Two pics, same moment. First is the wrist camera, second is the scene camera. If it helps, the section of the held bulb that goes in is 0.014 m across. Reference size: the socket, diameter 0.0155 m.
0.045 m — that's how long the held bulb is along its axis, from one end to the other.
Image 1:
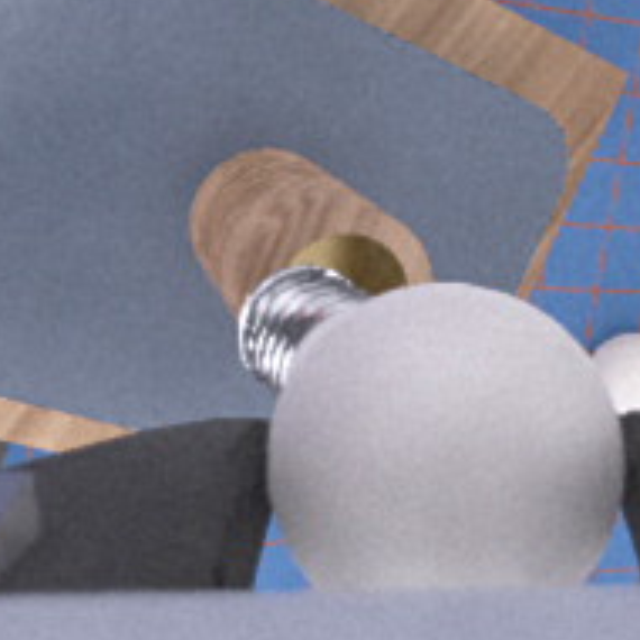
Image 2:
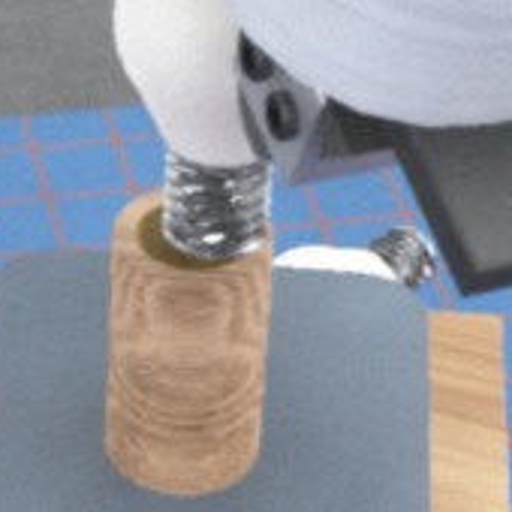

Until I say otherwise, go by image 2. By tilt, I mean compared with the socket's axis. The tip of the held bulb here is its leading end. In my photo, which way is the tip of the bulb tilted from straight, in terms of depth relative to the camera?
Toward the camera
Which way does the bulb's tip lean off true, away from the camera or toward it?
Toward
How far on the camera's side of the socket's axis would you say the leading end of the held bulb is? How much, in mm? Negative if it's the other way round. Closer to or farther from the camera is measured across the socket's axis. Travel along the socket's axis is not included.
6
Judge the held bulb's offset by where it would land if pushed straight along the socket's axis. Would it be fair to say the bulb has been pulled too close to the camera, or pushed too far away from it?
pulled
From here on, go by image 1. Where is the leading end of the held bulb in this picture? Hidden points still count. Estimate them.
(297,324)
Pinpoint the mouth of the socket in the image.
(343,301)
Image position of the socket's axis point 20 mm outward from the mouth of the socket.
(407,366)
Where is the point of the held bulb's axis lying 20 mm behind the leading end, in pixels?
(383,403)
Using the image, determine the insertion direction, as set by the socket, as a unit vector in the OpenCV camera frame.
[-0.38, -0.29, 0.88]
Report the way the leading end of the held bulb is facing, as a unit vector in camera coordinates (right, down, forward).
[-0.49, -0.32, 0.81]
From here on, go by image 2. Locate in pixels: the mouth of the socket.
(193,234)
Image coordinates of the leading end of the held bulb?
(215,235)
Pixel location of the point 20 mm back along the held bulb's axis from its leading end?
(222,98)
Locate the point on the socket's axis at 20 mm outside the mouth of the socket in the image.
(200,111)
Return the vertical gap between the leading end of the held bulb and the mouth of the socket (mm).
4 mm
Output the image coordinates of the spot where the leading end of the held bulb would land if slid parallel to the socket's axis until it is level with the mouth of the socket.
(213,262)
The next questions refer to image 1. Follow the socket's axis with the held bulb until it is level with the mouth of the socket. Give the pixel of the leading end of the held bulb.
(286,311)
